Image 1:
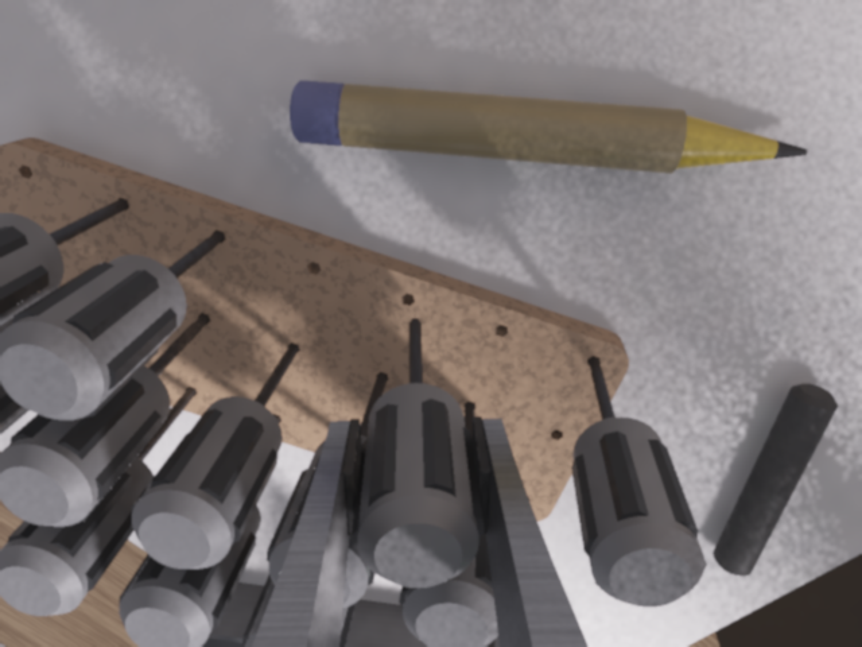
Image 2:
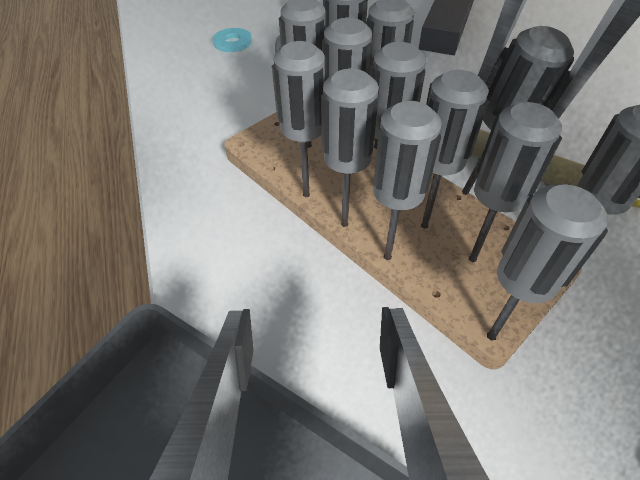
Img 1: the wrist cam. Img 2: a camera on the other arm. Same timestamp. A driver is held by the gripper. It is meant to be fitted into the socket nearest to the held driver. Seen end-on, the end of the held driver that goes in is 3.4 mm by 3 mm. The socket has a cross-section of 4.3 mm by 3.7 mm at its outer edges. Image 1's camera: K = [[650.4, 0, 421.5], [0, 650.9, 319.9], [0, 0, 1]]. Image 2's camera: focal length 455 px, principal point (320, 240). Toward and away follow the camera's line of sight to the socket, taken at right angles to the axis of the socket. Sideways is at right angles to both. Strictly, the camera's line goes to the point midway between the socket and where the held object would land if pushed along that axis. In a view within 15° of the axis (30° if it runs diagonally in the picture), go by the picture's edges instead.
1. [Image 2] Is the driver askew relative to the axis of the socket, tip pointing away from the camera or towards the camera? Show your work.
Tip at (464, 192)
50 mm back along its center line: (506, 115)
If it were straight, that would be at (492, 109)
The difference has a component of 2.1 px towards the camera
At about 1.4 px/mm, that's 2.1 / 1.4 = 1.5 mm
Its back end leans asin(1.5 / 50) = 2° that way, so its tip points away from the camera
Answer: Away
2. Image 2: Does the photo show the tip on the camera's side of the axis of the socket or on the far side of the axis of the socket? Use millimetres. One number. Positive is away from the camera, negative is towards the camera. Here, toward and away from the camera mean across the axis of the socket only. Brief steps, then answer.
Image 2: tip at (464, 192), socket at (457, 197)
Image 1: tip at (415, 322), socket at (408, 299)
Let g be the gap along the axis, d the offset away from image 2's camera, and s the offset to the right in image 2
s ≈ 2.6 mm
In image 2 it looks 3.2 mm out along the axis: 0.72 g + 0.69 d - 0.01 s = 3.2
In image 1 it looks 5.6 mm out along the axis: 0.42 g - 0.84 d - 0.35 s = 5.6
Solving: g = 8.1 mm, d = -3.7 mm
Answer: -3.7
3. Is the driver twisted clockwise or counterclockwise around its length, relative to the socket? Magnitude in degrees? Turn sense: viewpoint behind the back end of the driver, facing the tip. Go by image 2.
Can't tell exactly from this view: somewhere between 8° clockwise and 21° counterclockwise. A closer look or another angle would help.
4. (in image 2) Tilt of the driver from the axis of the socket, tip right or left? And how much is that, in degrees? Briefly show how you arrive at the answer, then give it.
Tip at (464, 192)
50 mm back along its center line: (506, 115)
If it were straight, that would be at (492, 109)
The difference has a component of 15.4 px right
At about 2.48 px/mm, that's 15.4 / 2.48 = 6.2 mm
Its back end leans asin(6.2 / 50) = 7° that way, so its tip points left
Answer: Left, 7°
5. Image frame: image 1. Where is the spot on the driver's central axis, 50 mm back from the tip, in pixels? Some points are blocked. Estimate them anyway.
(416, 428)
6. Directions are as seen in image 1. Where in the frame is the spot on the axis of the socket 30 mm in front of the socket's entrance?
(392, 347)
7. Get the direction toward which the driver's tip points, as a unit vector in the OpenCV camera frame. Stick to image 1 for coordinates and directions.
[-0.02, -0.45, 0.89]
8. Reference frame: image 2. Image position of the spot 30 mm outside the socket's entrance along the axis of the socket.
(471, 153)
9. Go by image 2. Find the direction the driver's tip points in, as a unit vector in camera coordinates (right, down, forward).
[-0.09, 0.56, 0.83]
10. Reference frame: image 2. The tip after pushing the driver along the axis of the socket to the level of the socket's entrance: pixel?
(461, 203)
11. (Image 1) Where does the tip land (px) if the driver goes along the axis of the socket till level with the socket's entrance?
(418, 310)
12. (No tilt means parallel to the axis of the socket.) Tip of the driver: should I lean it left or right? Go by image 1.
Right.
